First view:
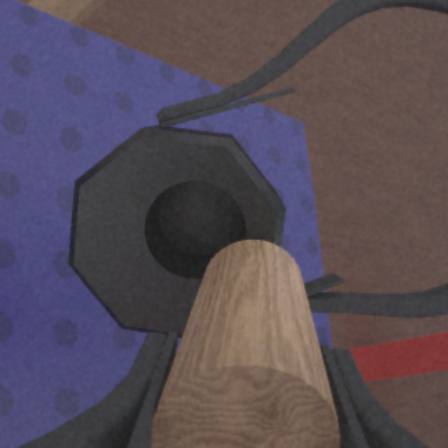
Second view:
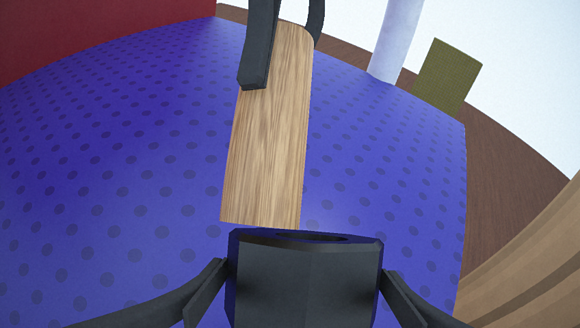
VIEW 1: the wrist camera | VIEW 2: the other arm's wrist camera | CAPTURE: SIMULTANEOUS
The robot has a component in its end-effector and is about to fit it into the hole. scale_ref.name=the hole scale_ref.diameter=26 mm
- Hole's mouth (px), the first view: (194, 230)
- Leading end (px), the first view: (252, 287)
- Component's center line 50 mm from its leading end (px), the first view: (248, 380)
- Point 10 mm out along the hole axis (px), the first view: (191, 239)
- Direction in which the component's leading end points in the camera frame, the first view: [0.07, -0.01, 1.00]
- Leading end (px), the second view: (258, 225)
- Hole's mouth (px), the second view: (311, 236)
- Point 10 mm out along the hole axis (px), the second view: (314, 208)
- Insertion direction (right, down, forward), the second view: [-0.08, 0.98, -0.17]
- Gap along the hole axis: 3 mm
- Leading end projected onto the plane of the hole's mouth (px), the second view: (258, 234)
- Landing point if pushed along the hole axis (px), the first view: (252, 283)
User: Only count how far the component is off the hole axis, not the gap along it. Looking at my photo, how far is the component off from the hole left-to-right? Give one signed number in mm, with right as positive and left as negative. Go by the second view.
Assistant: -18 mm
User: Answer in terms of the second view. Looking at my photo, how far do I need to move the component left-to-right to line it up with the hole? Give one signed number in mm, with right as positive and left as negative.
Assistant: +18 mm
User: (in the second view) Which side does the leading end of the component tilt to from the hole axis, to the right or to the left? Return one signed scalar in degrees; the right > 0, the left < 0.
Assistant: -1
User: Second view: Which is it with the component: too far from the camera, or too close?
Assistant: Too close to the camera, 10 mm.
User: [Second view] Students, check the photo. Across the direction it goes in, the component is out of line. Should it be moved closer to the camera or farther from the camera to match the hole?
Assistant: Farther
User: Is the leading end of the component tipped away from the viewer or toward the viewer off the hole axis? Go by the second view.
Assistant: Toward
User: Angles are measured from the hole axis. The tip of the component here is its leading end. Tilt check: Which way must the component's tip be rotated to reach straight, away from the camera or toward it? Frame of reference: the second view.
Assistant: The tip must be rotated 2° away from the camera.
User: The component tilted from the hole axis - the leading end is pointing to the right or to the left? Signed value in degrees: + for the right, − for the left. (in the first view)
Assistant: 3
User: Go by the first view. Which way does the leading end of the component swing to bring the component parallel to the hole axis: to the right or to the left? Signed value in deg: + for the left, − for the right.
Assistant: 3
